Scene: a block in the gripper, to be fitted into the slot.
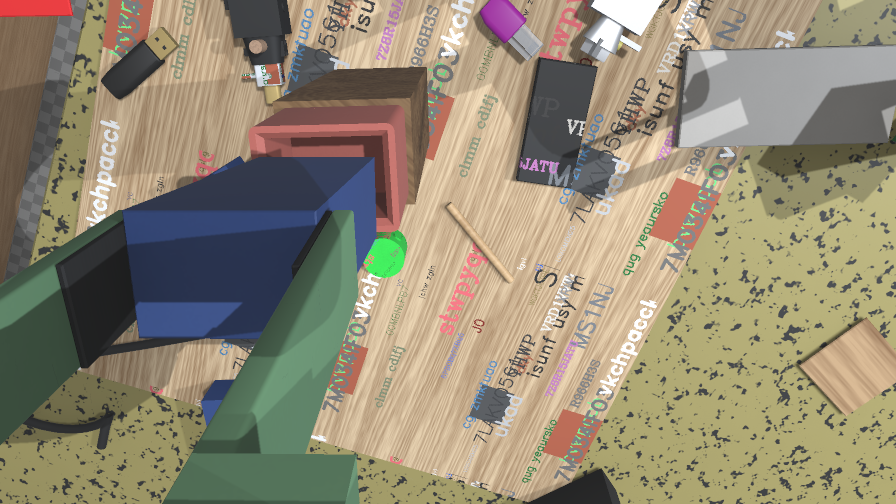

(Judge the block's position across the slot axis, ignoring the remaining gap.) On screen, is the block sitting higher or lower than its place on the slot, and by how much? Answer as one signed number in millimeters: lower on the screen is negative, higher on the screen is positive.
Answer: -2 mm

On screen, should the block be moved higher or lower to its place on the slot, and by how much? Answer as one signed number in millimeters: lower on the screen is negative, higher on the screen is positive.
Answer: +2 mm

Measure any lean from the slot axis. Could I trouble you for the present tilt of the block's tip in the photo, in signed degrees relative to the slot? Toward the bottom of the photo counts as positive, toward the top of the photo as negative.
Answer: +6°
